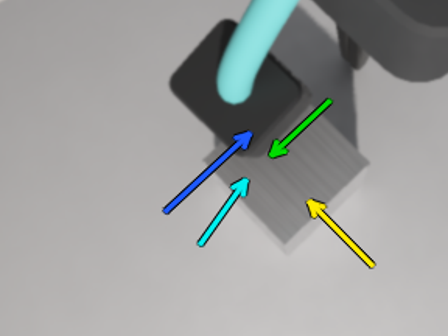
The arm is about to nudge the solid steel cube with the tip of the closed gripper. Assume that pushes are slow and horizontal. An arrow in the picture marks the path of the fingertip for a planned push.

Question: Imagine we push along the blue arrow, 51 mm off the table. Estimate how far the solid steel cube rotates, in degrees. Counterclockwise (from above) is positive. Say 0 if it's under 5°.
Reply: -28
